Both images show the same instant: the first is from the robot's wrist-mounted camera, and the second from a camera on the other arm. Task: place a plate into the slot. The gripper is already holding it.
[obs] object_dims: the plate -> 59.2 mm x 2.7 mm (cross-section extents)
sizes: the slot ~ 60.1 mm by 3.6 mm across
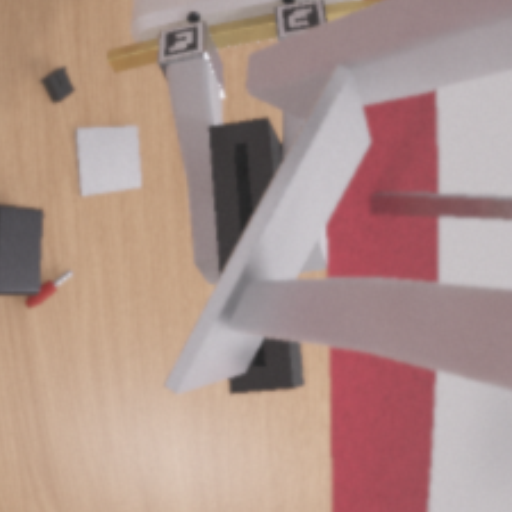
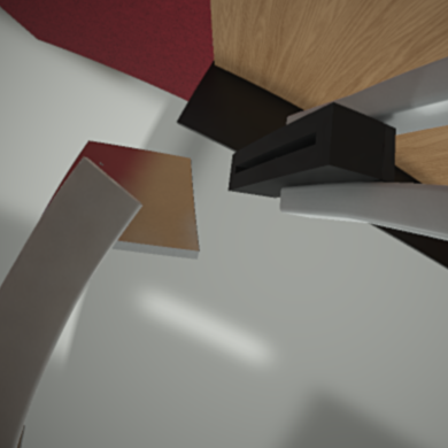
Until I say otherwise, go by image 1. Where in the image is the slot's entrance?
(248, 251)
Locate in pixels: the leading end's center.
(302, 254)
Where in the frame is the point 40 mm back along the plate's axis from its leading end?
(260, 230)
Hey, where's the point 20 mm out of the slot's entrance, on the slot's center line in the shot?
(230, 237)
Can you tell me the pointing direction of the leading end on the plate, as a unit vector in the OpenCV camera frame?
[0.22, -0.02, 0.98]
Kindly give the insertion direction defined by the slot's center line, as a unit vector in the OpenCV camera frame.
[0.18, 0.04, 0.98]
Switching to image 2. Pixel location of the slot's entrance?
(265, 157)
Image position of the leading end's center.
(192, 197)
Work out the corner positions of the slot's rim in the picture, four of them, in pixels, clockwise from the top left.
(235, 165), (316, 131), (315, 144), (234, 174)
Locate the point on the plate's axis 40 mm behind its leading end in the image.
(74, 178)
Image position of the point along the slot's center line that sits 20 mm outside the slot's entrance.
(209, 146)
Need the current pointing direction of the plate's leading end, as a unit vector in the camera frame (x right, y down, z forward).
[0.87, 0.13, 0.48]
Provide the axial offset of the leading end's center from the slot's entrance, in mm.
22 mm
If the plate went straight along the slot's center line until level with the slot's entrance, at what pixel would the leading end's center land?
(253, 205)
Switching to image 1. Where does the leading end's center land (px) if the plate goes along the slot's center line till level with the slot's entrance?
(313, 268)
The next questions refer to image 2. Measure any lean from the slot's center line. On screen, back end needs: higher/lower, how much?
Lower, 2°
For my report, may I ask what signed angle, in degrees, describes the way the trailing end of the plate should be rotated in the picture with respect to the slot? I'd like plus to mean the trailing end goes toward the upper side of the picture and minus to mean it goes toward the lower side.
-2°
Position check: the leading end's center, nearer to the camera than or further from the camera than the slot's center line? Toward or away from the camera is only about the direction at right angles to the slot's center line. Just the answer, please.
Further
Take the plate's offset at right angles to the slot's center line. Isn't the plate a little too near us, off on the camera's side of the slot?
No
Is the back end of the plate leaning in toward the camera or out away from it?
away
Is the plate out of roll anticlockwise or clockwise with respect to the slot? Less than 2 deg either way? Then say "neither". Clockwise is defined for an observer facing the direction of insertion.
Clockwise
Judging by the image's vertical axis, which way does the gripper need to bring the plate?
Up
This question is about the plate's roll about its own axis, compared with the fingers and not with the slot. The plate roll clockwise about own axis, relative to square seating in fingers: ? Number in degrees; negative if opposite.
+26
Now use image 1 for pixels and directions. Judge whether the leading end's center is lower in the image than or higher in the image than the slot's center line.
Lower
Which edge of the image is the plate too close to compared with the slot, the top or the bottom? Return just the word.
bottom
